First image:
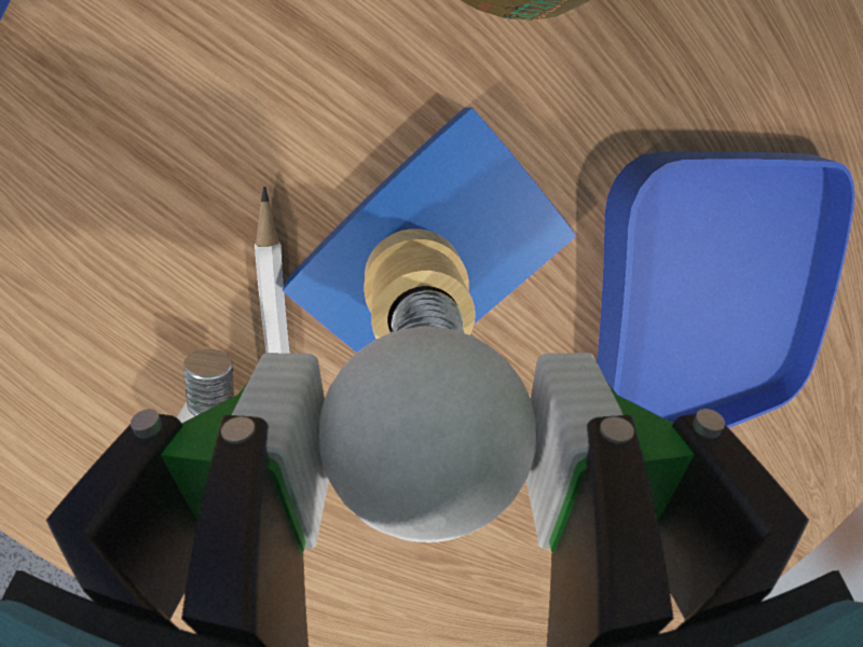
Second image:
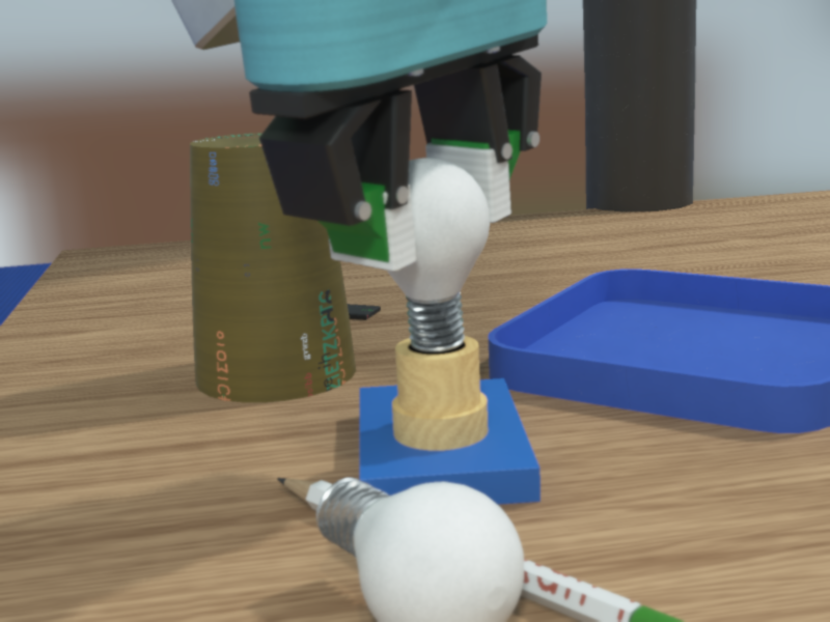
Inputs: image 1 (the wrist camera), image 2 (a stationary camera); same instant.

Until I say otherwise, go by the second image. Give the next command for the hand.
Swing the held light bulb's back end 2° right and 7° away from the camera, pivoting on its leading end. Shift the held light bulb 0.1 cm toward the camera. Then guide it straight in.
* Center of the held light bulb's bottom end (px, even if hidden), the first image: x=427, y=320
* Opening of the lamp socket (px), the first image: x=423, y=319
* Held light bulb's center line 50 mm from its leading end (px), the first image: x=427, y=487
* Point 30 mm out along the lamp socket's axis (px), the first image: x=441, y=394
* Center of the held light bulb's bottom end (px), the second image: x=437, y=341
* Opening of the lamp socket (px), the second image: x=436, y=345
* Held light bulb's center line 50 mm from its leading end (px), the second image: x=423, y=182
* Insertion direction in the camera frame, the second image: [0.05, 0.96, 0.27]
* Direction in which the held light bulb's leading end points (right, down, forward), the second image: [0.09, 0.92, 0.38]
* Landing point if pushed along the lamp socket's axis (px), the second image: x=437, y=345
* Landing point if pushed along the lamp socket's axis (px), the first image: x=427, y=318
